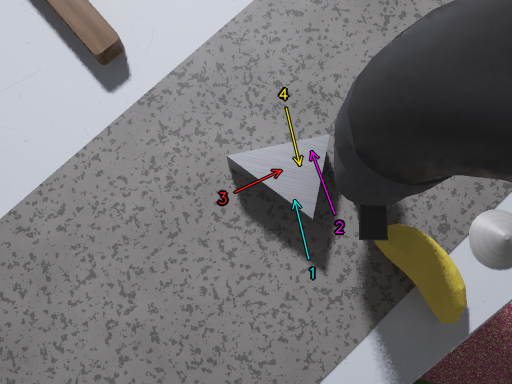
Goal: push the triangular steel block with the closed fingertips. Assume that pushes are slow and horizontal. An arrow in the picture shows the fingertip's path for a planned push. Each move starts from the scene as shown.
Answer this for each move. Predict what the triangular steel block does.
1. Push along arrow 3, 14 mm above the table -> It slides, and turns clockwise by about 35° (seen from above).
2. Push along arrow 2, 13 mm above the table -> It slides, and turns counterclockwise by about 20° (seen from above).
